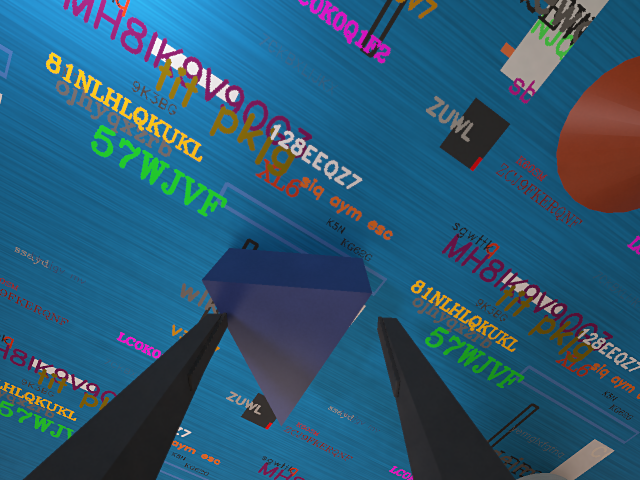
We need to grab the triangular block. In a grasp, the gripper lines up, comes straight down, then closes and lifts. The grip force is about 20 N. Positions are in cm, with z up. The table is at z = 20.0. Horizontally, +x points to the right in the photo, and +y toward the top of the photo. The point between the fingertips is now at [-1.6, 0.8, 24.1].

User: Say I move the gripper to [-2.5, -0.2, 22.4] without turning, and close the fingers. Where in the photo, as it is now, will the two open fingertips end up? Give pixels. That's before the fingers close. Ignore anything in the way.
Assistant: [224, 316] and [354, 319]

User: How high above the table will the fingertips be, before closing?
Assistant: 2.4 cm

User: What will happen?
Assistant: It's held firmly, and lifts cleanly.

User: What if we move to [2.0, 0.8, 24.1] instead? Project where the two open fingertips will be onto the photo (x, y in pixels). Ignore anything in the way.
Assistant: [306, 320] and [458, 323]

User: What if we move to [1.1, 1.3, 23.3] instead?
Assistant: [289, 300] and [434, 304]

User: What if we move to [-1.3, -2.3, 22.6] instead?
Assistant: [249, 353] and [376, 356]
